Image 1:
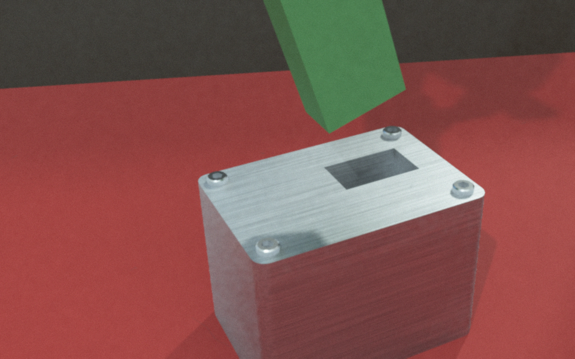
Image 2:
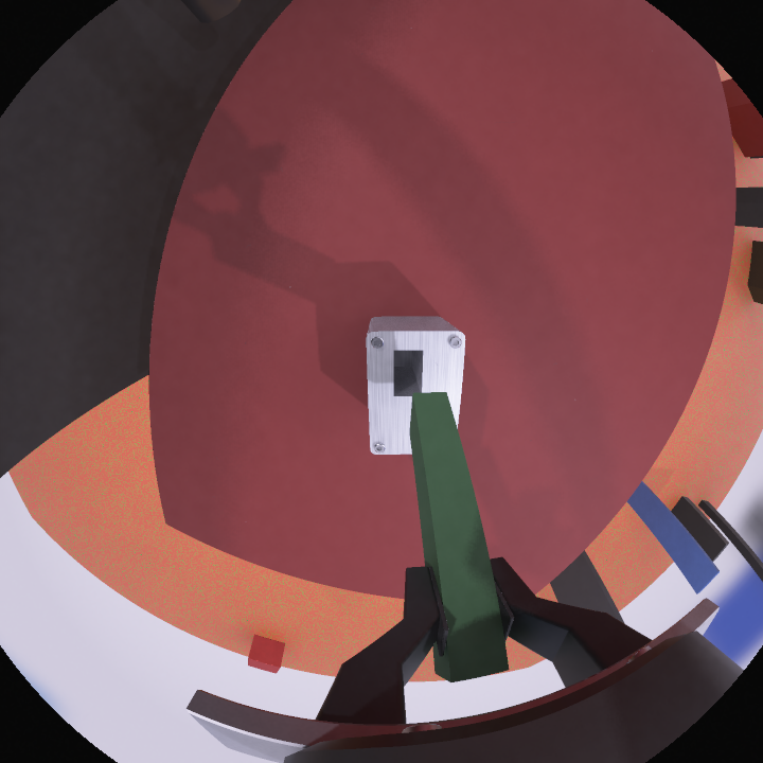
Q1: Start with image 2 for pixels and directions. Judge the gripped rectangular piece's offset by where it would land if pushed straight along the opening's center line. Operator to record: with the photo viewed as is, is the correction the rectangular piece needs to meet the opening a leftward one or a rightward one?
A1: Leftward
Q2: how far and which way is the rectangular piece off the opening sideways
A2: 3 mm right
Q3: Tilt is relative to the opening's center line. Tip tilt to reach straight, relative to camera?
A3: 18° away from the camera.
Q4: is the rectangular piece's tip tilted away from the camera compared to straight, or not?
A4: no
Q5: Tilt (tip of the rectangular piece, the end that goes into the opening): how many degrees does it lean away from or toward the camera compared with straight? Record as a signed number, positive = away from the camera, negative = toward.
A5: -18°
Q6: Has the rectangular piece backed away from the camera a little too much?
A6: Yes
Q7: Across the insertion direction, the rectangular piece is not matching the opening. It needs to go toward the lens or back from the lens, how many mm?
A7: Toward the lens, 10 mm.
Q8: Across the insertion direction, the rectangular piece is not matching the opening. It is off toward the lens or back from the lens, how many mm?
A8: Back from the lens, 10 mm.
